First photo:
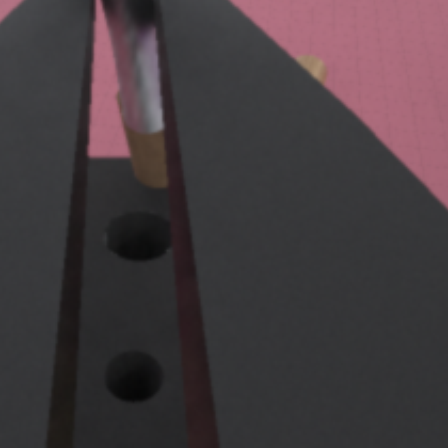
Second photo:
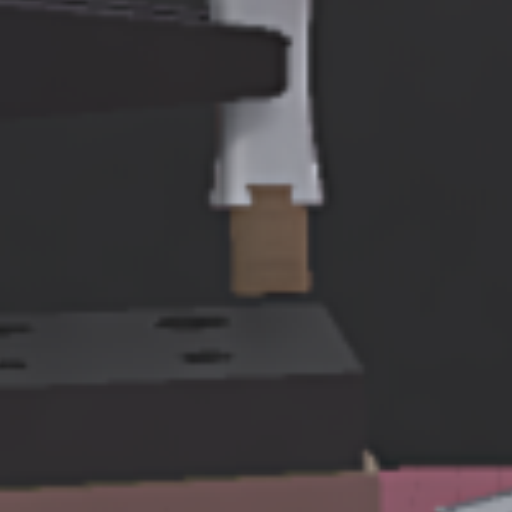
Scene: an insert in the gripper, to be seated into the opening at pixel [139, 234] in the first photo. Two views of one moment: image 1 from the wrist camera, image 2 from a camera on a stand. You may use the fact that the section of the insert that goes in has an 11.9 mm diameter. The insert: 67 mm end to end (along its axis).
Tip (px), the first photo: (165, 167)
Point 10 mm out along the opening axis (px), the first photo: (139, 188)
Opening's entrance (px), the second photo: (192, 321)
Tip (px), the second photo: (271, 293)
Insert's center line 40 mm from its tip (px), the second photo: (261, 41)
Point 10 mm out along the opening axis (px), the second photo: (190, 260)
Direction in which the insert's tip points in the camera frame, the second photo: [0.03, 1.00, 0.06]
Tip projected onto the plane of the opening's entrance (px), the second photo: (272, 324)
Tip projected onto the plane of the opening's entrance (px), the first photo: (165, 189)

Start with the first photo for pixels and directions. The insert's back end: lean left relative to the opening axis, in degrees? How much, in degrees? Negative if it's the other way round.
11

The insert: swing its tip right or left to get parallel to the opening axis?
Left

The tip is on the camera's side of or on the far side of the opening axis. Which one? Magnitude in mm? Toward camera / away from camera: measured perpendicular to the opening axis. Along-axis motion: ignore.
Far side, 12.3 mm

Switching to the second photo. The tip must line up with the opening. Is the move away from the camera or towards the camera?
Away

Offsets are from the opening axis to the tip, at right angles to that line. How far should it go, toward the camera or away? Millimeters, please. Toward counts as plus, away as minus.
-3.7 mm
